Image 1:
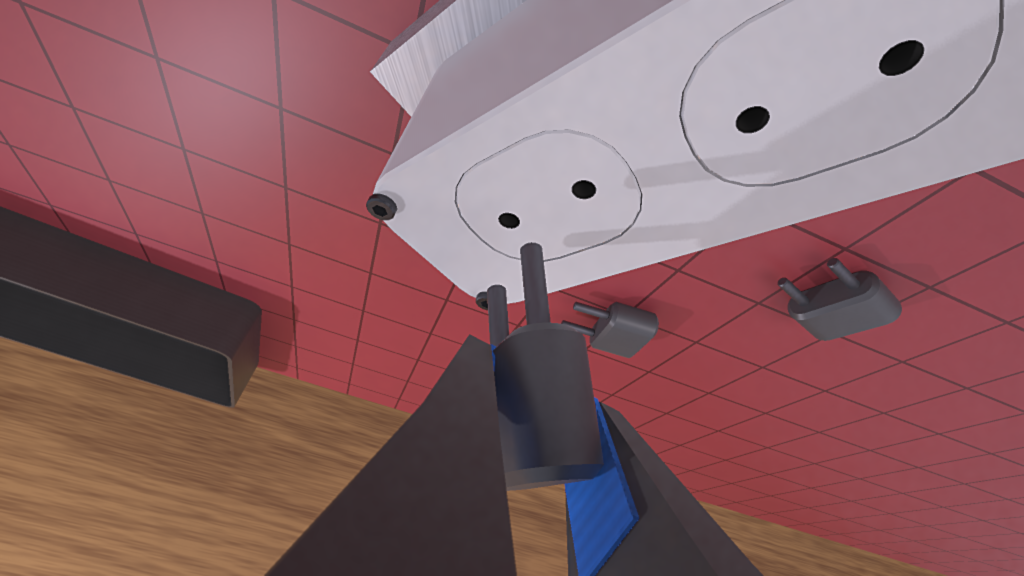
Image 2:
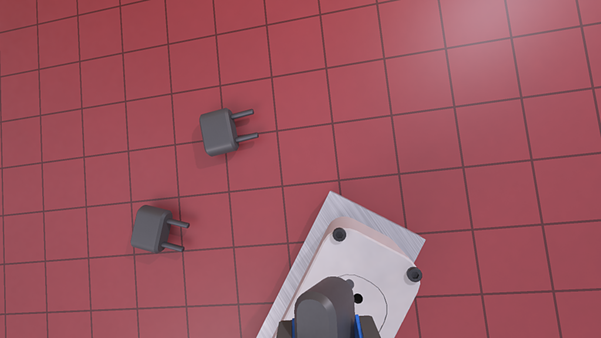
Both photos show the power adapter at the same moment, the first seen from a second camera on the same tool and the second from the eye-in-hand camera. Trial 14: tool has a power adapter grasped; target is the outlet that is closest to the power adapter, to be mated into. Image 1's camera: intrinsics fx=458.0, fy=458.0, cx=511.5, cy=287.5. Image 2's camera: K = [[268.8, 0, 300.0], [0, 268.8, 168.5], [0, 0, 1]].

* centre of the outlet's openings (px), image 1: (544, 206)
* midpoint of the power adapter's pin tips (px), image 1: (512, 268)
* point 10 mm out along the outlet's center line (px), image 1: (537, 240)
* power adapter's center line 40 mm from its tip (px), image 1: (528, 469)
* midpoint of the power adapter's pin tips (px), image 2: (351, 305)
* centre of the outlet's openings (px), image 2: (349, 315)
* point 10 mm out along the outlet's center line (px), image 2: (349, 326)
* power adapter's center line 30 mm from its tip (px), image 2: (327, 334)
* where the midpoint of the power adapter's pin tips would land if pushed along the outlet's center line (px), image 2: (350, 295)
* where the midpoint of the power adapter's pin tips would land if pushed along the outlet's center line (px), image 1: (520, 230)

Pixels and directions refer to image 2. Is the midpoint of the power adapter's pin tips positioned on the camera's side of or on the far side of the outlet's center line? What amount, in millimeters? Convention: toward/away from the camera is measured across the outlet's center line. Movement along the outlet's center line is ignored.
camera's side, 10 mm

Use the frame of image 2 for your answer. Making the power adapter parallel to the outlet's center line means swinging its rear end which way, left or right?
right

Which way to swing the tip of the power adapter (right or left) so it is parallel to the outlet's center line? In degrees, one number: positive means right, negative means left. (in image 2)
-17

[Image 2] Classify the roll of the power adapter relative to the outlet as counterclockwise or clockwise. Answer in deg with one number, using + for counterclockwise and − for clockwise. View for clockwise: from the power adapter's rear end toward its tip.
30

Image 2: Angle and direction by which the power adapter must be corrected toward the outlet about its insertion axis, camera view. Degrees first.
30° clockwise

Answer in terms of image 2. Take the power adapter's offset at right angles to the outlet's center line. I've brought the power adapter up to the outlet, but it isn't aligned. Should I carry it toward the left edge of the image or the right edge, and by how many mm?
The left edge, 1 mm

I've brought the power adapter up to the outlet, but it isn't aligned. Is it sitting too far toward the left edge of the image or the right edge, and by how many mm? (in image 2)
The right edge, 1 mm

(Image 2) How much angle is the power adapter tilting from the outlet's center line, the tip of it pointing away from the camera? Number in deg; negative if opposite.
5

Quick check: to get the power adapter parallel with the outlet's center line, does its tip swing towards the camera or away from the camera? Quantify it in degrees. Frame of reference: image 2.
towards, 5°

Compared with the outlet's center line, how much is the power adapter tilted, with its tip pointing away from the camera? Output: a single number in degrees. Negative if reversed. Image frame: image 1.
-10

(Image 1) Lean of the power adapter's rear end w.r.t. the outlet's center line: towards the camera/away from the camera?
away
